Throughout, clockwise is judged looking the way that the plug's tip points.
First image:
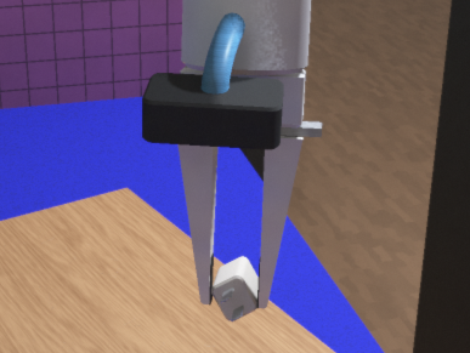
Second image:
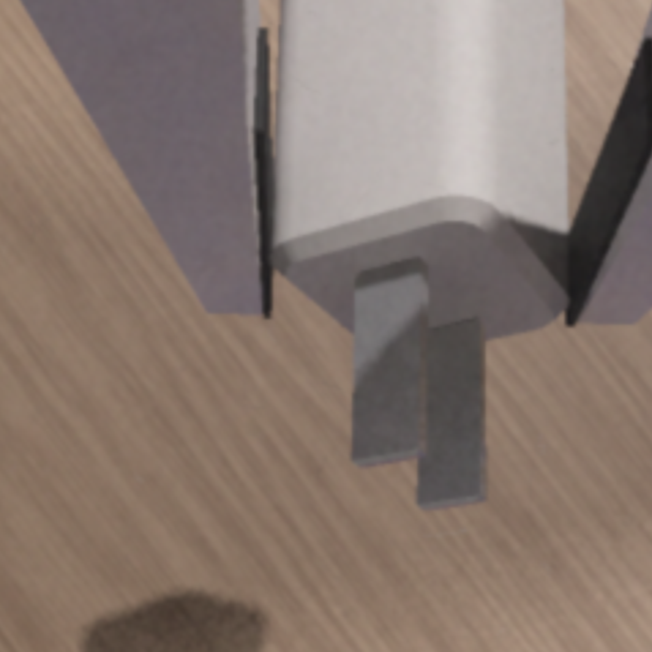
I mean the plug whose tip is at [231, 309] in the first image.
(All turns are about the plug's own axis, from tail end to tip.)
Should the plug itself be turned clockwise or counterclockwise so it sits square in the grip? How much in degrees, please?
counterclockwise, 31°
